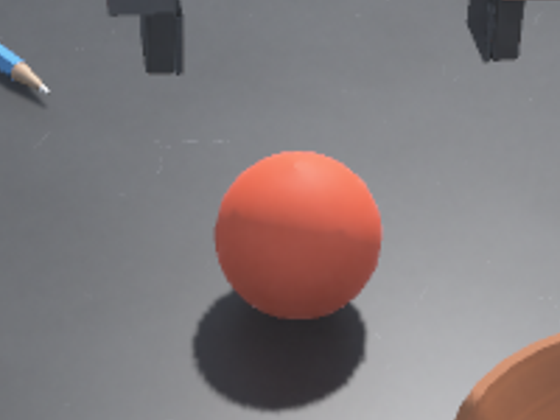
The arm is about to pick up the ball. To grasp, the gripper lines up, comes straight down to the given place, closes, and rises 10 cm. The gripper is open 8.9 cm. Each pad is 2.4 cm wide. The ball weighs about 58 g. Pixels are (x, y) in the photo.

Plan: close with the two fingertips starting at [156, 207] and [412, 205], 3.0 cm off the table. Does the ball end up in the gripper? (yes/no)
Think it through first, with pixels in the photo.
Way in: clear.
The fingers overlap it by 2.7 cm from their tips.
Width at the pads: 5.5 cm
Once gripped, the pads press on it about 15° from head-on.
Weight: about 58 g
Center of mass: [298, 235], 1.5 cm horizontally from the middle of where it's gripped
The pads can hold that.
Answer: yes
